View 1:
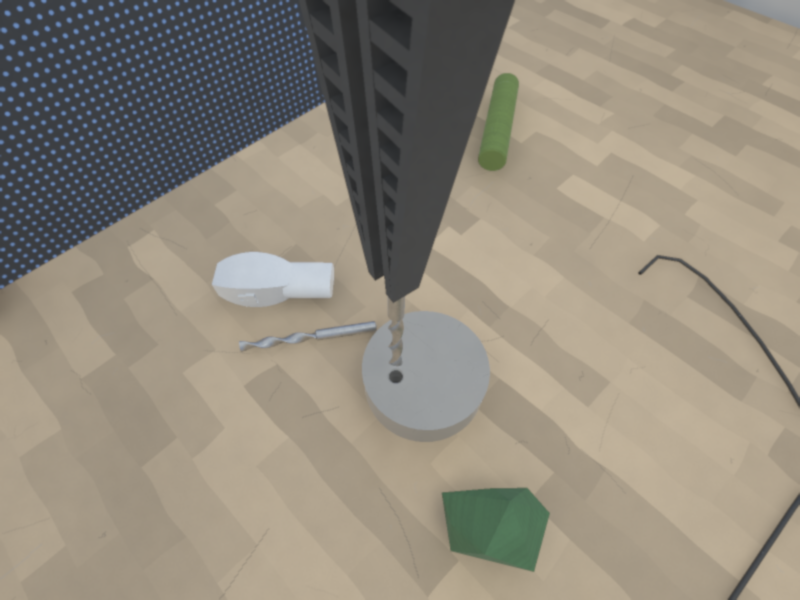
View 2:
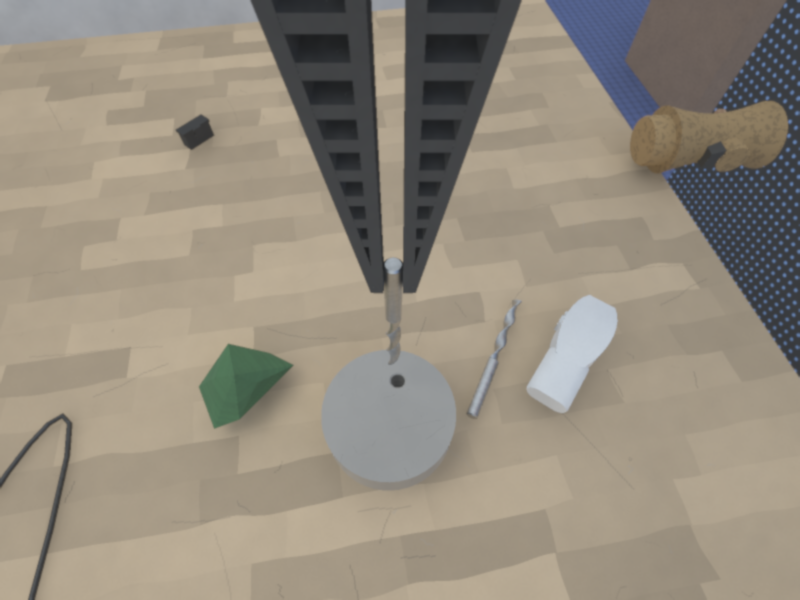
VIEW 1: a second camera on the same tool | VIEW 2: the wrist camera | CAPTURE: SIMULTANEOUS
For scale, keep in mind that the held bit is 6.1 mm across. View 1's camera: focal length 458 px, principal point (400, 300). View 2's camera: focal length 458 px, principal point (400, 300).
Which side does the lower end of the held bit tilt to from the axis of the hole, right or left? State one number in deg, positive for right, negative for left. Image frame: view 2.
-0.7
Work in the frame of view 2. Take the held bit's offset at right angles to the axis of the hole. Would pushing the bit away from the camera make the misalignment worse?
Yes
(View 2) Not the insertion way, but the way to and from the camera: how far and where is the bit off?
1.4 mm too far from the camera
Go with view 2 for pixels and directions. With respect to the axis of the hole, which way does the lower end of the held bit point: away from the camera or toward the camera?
Away
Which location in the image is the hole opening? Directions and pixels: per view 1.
(395, 376)
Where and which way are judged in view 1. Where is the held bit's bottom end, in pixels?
(395, 363)
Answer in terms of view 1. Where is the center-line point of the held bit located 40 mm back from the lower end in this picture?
(396, 316)
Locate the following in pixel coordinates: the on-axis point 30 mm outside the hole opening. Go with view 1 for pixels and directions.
(395, 348)
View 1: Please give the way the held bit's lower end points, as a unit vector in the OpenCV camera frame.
[-0.01, 0.55, 0.84]
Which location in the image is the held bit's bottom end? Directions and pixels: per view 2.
(393, 360)
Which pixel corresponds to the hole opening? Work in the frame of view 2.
(397, 380)
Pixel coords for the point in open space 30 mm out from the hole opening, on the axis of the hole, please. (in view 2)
(397, 353)
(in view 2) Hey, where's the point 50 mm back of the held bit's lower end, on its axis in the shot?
(393, 303)
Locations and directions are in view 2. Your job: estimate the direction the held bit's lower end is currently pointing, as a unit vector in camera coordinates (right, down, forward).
[-0.01, 0.50, 0.87]
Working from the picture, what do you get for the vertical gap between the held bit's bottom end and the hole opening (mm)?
20.3 mm
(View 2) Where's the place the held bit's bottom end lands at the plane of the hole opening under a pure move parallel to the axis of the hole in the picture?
(393, 377)
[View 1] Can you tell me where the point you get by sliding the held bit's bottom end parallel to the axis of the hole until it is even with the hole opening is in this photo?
(395, 380)
